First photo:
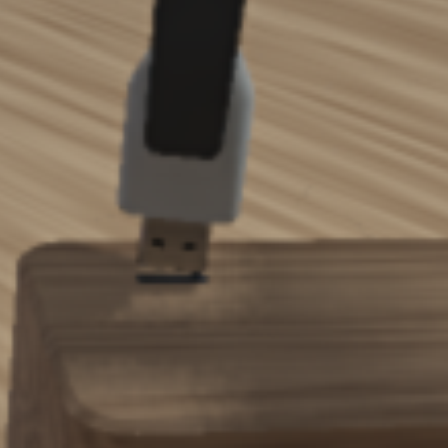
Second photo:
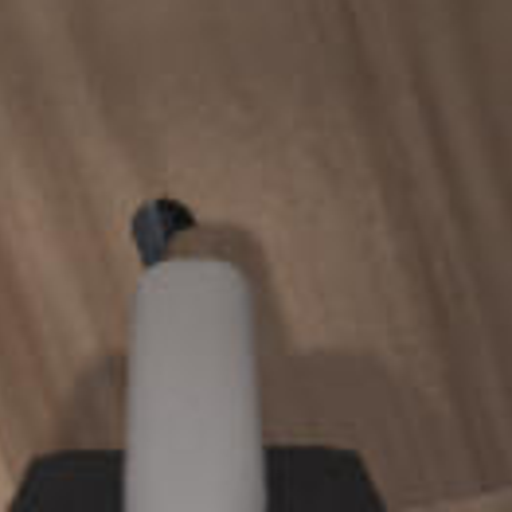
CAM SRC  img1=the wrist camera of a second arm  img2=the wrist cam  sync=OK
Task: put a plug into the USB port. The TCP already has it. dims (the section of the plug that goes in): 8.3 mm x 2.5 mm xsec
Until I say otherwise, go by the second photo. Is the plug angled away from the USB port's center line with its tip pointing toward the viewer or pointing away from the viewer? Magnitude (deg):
0 deg
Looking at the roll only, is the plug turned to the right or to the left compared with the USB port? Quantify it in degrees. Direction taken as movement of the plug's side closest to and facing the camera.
Right, 16 deg
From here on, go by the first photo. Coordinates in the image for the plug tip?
(171, 266)
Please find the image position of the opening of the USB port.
(171, 278)
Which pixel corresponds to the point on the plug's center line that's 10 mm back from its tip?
(180, 187)
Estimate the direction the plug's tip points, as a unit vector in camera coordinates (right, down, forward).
[-0.08, 0.89, 0.46]
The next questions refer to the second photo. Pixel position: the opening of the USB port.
(180, 275)
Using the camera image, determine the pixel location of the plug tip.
(192, 300)
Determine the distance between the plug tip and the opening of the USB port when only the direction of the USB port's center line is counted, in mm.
1.8 mm
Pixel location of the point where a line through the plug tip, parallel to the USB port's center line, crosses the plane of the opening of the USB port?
(191, 280)
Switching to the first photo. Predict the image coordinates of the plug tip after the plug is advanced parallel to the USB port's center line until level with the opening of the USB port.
(169, 280)
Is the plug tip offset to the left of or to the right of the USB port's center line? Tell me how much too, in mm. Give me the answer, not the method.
Left, 0.2 mm
